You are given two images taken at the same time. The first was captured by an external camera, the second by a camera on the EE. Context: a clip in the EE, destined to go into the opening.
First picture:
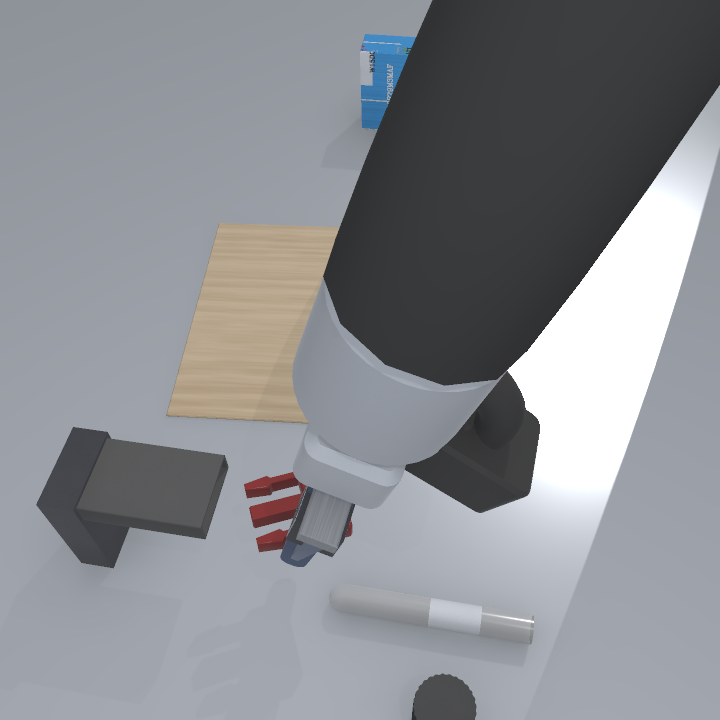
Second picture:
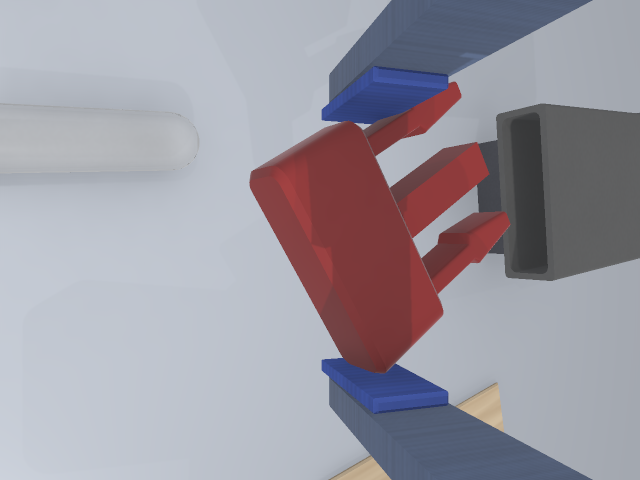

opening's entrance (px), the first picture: (215, 496)
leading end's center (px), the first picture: (251, 517)
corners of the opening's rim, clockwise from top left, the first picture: (224, 458), (227, 468), (205, 535), (201, 526)
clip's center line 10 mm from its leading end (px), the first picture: (275, 511)
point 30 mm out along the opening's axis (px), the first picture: (286, 507)
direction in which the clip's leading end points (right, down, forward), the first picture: [-0.96, 0.22, -0.18]
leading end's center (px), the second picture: (467, 159)
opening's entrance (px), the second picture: (524, 194)
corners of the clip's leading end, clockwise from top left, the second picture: (422, 91), (456, 80), (511, 226), (476, 226)
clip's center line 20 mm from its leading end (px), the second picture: (393, 217)
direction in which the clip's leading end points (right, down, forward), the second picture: [0.72, -0.53, 0.46]
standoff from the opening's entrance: 17.2 mm
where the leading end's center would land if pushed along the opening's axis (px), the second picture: (524, 159)
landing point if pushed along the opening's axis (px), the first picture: (210, 511)
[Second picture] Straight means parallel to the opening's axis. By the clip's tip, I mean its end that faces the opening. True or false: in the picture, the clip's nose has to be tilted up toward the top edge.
False
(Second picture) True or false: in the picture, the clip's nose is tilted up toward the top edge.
True
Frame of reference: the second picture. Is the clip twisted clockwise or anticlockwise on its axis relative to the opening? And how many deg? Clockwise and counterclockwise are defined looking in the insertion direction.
0°
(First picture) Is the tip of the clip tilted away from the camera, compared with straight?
No
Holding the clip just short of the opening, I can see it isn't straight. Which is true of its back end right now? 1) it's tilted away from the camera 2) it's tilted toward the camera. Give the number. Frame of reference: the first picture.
1
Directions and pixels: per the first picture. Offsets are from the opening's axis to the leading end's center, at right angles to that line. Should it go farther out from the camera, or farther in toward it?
Farther out from the camera, 3.3 mm.
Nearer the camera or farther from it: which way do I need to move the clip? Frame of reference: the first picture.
Farther from it.
